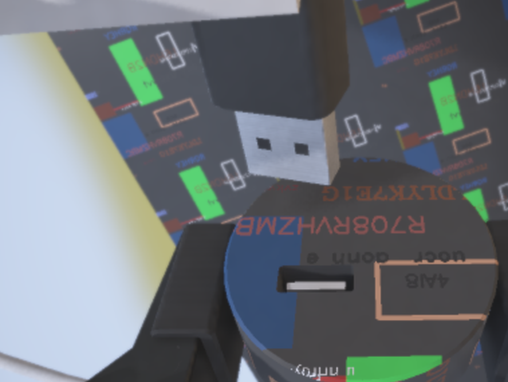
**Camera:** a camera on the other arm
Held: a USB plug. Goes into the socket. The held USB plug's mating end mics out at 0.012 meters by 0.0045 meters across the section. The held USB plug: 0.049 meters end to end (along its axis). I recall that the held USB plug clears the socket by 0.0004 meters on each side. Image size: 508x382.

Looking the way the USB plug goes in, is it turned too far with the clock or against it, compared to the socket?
With it
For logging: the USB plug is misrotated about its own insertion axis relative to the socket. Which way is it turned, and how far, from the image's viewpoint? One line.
clockwise 17 degrees
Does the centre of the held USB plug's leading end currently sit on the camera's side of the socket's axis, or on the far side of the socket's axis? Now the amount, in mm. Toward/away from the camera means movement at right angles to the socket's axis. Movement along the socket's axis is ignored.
far side, 3.6 mm
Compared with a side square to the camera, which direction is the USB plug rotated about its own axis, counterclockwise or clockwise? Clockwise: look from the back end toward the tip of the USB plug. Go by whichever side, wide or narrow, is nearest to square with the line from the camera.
clockwise
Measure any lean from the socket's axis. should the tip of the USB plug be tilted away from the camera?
yes
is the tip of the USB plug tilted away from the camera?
no
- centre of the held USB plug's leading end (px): (294, 170)
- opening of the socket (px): (315, 278)
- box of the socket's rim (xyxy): [275, 264, 354, 292]
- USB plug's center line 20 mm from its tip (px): (272, 34)
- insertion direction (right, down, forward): [-0.01, 0.69, 0.73]
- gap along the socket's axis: 22.1 mm
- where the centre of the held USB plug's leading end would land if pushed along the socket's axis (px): (307, 261)
